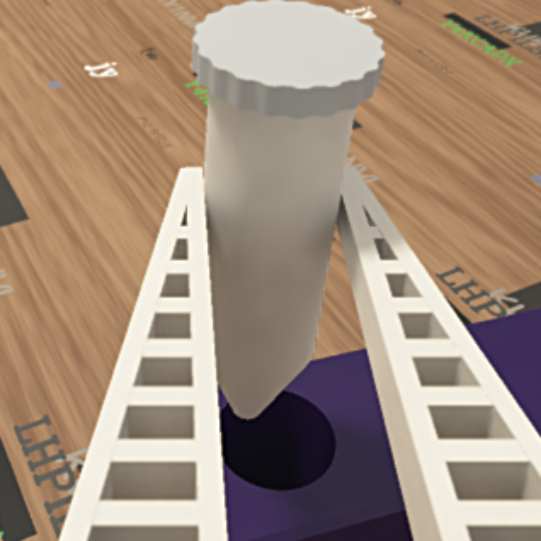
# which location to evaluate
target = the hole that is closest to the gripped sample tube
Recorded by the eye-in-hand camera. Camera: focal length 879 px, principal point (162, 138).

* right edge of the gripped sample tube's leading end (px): (260, 409)
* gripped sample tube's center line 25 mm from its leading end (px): (255, 326)
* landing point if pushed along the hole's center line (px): (243, 441)
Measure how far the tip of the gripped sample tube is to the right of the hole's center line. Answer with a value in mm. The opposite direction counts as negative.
-6.9
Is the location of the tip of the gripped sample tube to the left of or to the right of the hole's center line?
left
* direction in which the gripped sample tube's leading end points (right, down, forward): [-0.02, 0.83, 0.56]
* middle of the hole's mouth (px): (274, 436)
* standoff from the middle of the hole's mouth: 11.9 mm
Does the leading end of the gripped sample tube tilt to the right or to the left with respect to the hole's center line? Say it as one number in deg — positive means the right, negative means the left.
-0.8
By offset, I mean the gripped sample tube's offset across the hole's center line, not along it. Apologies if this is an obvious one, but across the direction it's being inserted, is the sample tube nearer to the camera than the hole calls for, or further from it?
nearer
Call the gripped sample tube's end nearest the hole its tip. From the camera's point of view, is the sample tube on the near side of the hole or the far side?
The near side.
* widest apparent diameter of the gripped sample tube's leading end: 28 px
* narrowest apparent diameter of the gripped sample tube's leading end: 22 px
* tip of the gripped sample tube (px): (246, 407)
